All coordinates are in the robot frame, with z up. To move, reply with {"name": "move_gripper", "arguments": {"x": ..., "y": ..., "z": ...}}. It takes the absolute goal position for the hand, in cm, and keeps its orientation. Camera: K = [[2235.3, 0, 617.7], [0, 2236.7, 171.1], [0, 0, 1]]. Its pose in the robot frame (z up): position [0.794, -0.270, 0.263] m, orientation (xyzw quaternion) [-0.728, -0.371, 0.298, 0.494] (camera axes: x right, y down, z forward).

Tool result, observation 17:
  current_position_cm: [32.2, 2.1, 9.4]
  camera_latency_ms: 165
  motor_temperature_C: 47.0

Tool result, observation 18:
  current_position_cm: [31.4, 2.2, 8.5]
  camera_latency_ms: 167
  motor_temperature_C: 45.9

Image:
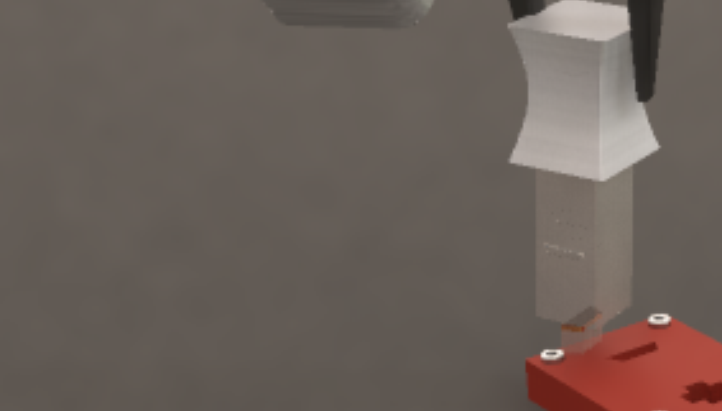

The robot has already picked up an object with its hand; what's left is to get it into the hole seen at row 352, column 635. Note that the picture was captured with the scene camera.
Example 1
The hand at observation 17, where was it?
[32.2, 2.1, 9.4]
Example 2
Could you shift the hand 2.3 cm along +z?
{"name": "move_gripper", "arguments": {"x": 31.4, "y": 2.2, "z": 10.8}}
